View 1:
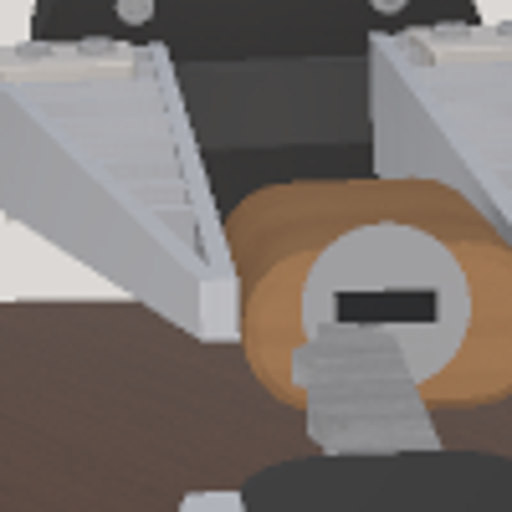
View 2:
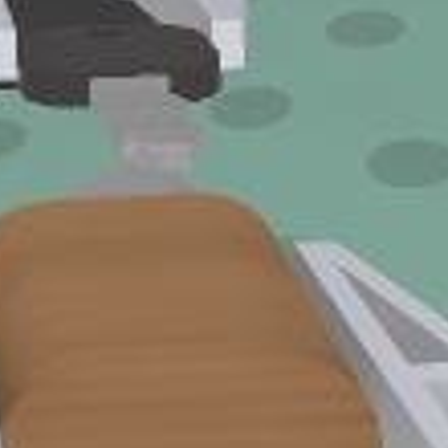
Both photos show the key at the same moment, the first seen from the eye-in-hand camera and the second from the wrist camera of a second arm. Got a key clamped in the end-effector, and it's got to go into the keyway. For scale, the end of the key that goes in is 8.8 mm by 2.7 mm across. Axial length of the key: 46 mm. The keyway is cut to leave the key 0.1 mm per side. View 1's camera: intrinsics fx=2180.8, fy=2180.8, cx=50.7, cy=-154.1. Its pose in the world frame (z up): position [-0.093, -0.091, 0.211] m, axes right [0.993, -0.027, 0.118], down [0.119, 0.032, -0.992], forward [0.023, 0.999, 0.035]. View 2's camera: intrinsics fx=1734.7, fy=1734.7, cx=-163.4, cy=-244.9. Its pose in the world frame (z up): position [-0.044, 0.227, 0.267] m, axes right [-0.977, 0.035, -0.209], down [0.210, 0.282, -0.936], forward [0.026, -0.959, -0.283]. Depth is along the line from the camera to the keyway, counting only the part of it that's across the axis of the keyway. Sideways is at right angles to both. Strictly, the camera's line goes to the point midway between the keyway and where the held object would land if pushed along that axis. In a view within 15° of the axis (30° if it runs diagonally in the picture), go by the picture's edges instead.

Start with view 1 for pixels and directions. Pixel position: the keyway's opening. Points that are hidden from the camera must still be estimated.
(385, 307)

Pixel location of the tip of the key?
(334, 338)

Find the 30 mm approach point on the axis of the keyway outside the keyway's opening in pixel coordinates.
(454, 420)

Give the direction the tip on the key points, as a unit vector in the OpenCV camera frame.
[-0.01, -0.18, 0.98]

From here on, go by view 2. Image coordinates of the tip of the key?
(174, 157)

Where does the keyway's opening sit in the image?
(132, 247)

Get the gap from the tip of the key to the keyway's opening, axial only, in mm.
14

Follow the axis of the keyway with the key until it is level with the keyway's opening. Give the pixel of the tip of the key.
(208, 225)

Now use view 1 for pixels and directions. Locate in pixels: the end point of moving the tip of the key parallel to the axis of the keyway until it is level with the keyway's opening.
(311, 292)

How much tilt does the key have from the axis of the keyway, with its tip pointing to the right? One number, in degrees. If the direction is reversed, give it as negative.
3.4

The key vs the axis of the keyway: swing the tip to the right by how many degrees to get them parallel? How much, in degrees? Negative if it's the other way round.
-3.4

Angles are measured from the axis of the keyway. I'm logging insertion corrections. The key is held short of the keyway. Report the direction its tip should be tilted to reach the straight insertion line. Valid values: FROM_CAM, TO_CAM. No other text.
FROM_CAM

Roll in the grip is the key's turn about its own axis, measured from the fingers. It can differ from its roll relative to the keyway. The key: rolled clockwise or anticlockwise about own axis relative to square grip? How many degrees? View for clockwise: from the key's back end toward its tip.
0.0°

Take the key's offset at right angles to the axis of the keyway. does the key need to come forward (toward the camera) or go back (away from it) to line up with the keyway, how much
back, 4 mm

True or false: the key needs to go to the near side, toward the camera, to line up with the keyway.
False

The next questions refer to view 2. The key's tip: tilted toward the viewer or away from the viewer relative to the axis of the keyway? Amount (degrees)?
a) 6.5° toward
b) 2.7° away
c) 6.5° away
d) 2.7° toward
a

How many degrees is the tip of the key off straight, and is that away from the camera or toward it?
6.5°, toward the camera

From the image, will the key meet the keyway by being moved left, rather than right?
Yes

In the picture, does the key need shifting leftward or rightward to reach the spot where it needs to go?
It needs shifting leftward.
